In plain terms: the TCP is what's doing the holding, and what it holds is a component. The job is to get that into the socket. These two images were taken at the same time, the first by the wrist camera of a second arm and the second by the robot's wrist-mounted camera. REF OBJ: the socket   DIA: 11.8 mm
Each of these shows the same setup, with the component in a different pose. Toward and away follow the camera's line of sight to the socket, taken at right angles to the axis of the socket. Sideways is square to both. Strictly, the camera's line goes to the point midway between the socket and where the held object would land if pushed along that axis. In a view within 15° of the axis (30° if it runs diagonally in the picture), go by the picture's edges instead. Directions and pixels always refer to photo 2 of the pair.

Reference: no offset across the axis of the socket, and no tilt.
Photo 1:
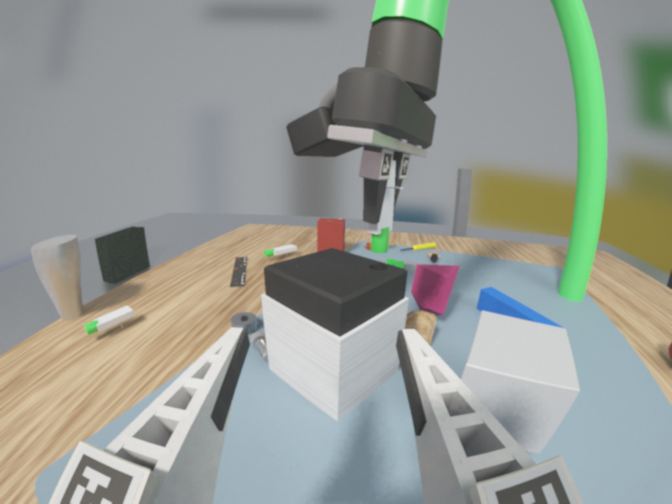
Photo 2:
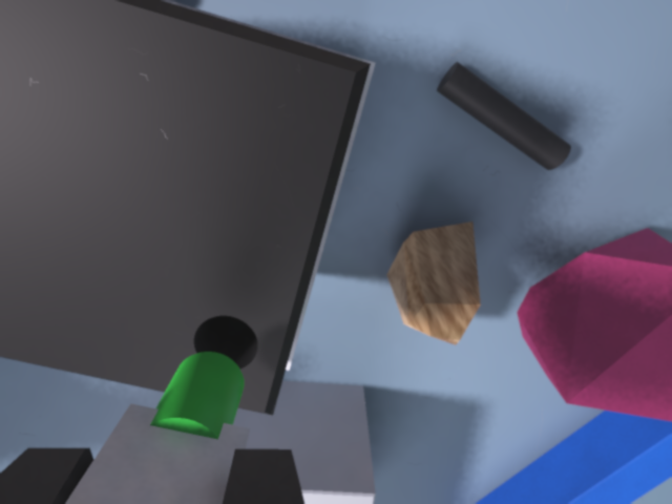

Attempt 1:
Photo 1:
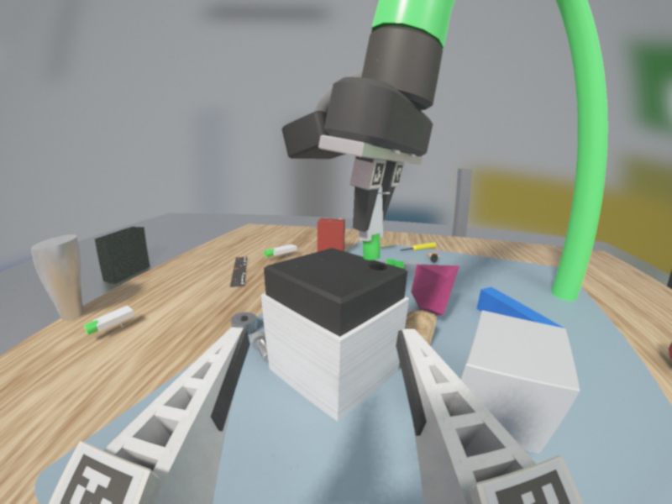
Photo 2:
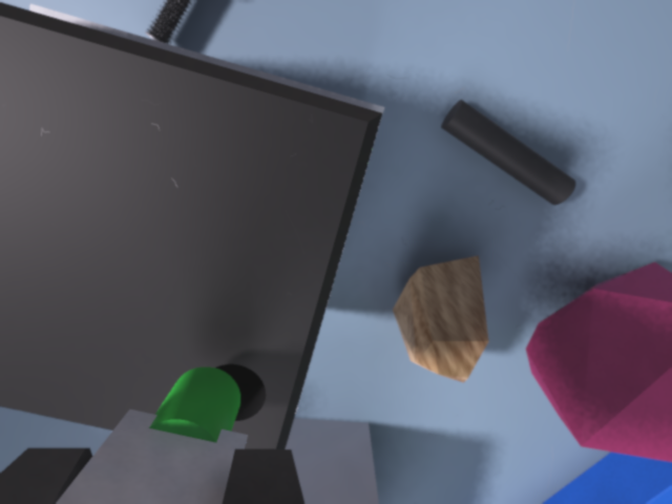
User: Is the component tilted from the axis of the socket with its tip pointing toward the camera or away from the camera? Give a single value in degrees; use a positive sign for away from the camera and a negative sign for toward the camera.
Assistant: +6

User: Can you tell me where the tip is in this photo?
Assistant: (207,396)
